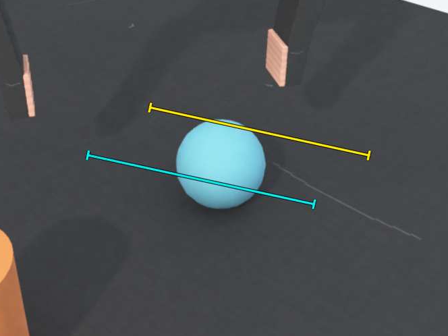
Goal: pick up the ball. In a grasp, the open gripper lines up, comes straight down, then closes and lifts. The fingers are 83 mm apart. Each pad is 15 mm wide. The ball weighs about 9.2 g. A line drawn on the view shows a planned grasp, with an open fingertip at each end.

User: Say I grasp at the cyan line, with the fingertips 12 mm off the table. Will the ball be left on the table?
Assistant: No
